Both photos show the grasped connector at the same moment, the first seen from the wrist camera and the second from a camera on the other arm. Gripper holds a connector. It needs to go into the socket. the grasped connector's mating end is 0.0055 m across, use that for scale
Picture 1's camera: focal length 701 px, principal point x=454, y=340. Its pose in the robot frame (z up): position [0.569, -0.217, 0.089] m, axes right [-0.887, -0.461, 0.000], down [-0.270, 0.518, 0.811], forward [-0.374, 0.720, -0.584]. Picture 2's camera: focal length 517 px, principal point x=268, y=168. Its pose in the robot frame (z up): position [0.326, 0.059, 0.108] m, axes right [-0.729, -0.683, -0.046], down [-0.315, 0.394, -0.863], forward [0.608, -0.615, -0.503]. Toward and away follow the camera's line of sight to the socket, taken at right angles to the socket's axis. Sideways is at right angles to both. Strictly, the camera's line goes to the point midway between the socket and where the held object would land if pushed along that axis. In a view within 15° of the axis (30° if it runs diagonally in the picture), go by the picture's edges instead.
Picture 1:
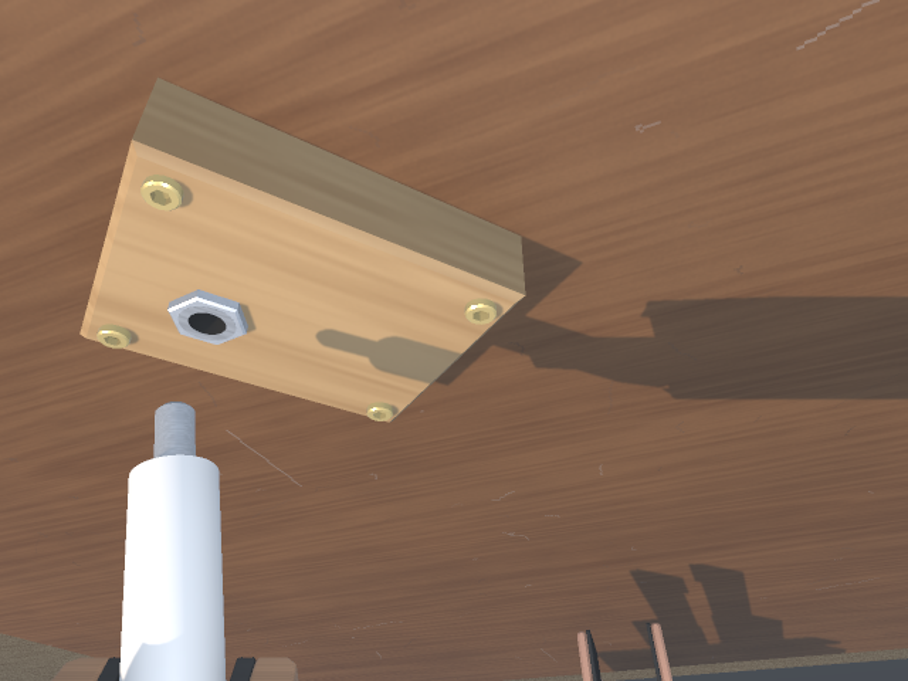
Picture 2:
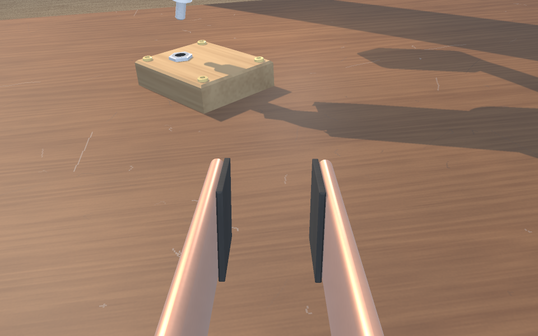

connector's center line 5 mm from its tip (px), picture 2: x=180, y=10
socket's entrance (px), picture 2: x=180, y=54
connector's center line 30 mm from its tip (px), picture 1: x=174, y=613
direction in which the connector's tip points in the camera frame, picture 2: [-0.16, 0.82, 0.55]
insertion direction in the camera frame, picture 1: [0.00, -0.81, 0.58]
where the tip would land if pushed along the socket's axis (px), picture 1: x=202, y=306
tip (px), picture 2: x=180, y=18
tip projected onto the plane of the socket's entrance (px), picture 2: x=184, y=52
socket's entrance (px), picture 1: x=207, y=323
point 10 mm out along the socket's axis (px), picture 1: x=194, y=373
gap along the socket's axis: 19.2 mm

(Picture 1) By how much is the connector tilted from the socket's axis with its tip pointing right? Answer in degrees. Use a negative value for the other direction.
-12
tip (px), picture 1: x=175, y=408

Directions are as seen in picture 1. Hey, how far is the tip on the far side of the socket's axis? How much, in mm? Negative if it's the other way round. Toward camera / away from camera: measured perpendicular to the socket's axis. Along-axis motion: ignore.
-4.4

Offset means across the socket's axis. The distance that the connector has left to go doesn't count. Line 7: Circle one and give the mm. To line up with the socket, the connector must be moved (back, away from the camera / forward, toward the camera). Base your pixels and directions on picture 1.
Back, away from the camera, 4.4 mm
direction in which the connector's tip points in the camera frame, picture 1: [-0.22, -0.80, 0.56]
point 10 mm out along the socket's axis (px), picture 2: x=178, y=37
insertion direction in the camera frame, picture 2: [0.05, 0.86, 0.50]

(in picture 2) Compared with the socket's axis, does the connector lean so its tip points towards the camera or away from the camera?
away
